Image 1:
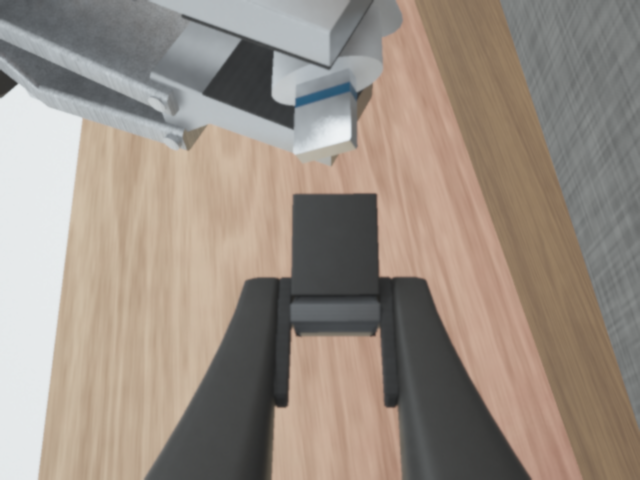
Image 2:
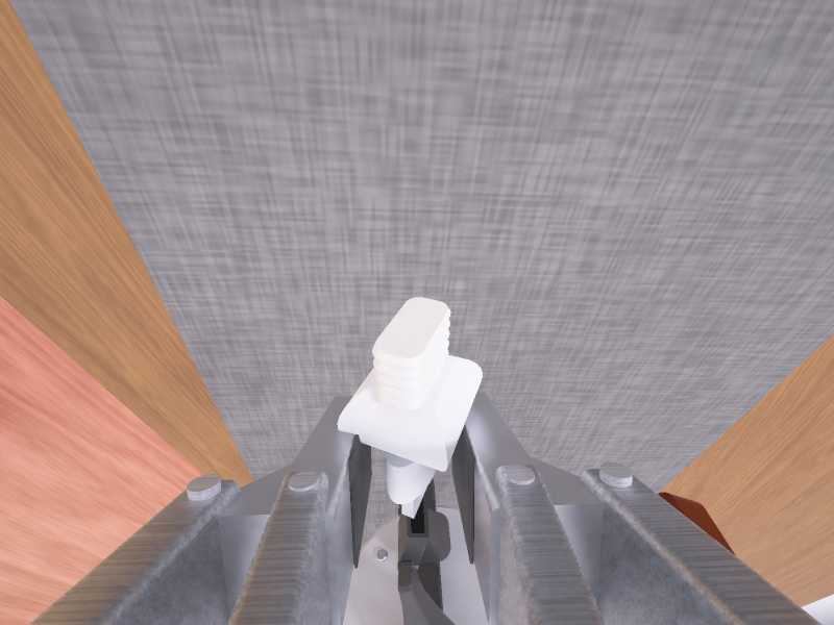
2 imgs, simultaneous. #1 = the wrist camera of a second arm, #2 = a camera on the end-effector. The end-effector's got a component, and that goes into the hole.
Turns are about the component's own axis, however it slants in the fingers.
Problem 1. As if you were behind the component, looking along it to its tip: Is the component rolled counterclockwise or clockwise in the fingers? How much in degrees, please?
clockwise, 24°

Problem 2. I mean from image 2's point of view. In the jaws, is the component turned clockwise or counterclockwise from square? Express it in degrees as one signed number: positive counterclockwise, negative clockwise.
-24

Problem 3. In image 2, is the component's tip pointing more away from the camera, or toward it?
away

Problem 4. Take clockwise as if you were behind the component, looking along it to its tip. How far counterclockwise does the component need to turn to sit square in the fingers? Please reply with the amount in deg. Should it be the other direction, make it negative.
24
